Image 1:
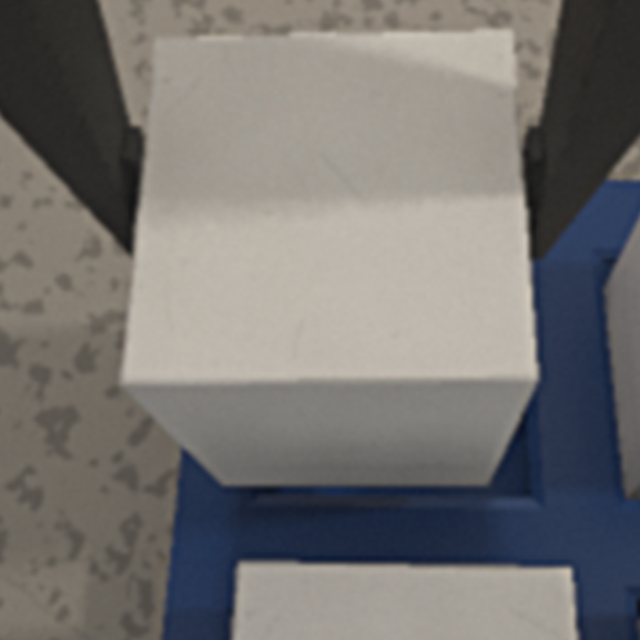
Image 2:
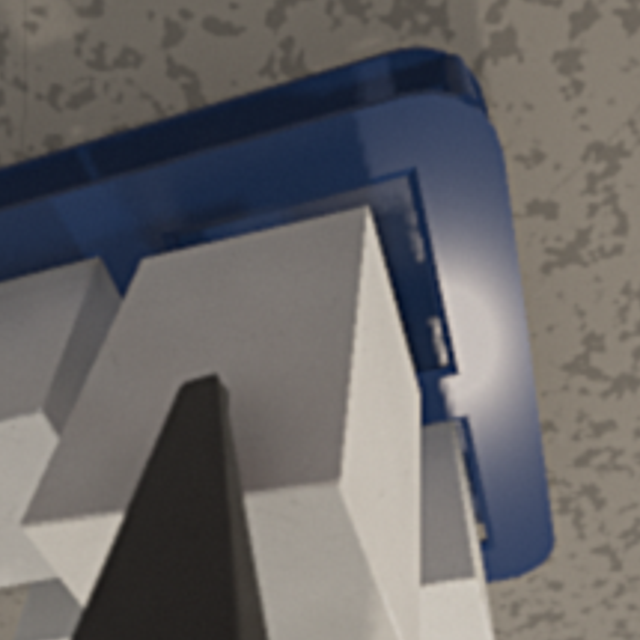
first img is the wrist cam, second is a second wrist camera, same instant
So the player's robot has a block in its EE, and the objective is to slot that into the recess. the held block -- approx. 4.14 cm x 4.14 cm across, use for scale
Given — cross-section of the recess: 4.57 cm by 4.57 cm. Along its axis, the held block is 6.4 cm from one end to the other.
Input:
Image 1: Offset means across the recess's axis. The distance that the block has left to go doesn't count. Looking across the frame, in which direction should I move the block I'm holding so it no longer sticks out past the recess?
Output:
To the right.
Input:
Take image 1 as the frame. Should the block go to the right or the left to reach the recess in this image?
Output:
The right
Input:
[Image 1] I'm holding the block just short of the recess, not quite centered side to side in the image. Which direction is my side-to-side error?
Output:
Leftward.
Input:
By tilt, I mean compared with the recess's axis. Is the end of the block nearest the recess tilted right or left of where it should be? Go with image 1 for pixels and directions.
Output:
right
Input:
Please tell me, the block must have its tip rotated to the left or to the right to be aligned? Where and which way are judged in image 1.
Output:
To the left.
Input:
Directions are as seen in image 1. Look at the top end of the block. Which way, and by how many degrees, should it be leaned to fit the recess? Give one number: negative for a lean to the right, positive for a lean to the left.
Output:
-2°
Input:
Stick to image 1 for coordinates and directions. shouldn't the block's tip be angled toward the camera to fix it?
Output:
yes
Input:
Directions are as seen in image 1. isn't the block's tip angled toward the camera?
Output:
no
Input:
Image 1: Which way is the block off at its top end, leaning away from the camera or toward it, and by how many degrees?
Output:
Toward the camera, 4°
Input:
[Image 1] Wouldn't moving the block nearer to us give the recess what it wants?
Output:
No
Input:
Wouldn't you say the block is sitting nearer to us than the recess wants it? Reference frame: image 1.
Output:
Yes
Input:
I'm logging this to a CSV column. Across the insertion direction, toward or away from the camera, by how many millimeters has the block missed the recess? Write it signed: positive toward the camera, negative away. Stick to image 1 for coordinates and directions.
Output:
4.0
